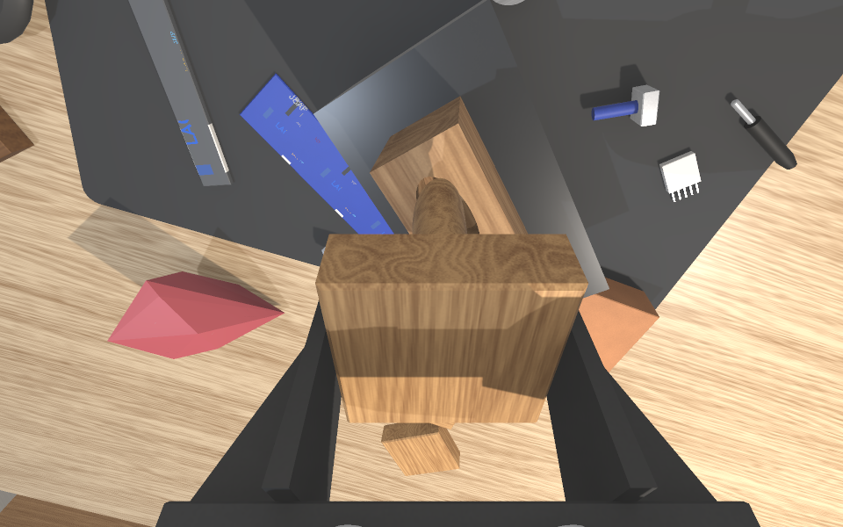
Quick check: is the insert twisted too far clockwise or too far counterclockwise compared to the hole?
clockwise
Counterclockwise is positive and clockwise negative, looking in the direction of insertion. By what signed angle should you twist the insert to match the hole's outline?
+31°
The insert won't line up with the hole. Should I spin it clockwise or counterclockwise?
Spin it 31° counterclockwise.
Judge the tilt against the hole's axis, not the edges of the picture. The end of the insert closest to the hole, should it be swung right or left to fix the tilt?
It should be swung right.
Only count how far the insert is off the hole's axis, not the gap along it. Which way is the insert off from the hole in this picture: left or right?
left
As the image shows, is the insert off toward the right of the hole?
No
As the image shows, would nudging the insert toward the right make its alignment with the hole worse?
No
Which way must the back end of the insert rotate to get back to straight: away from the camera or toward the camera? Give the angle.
Toward the camera, 8°
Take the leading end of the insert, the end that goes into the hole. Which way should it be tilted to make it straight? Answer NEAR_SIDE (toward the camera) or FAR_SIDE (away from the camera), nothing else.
FAR_SIDE
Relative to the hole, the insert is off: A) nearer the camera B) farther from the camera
A
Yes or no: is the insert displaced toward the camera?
Yes
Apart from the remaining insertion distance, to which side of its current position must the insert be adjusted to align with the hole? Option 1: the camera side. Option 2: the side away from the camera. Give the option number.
2
